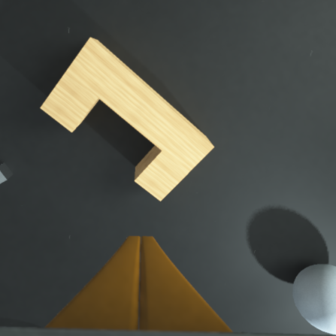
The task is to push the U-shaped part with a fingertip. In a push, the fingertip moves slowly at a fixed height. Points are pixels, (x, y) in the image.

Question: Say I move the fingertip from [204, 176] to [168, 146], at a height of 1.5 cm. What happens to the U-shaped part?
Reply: It slides along with almost no turn.
